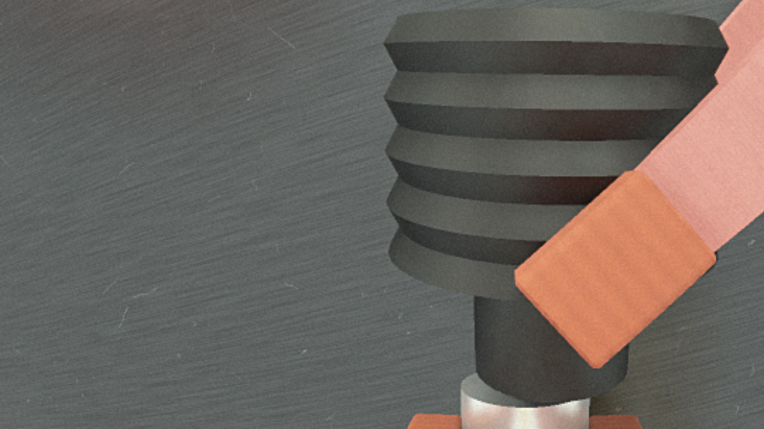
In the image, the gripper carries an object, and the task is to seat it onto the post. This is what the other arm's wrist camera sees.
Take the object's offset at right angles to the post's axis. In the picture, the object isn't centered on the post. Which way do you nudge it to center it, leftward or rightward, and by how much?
Leftward, 4.9 mm
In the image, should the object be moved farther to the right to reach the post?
No
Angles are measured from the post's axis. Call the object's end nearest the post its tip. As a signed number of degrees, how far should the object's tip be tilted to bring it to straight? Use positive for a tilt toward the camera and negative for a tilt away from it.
+9°
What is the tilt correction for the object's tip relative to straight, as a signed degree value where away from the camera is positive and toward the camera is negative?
-9°
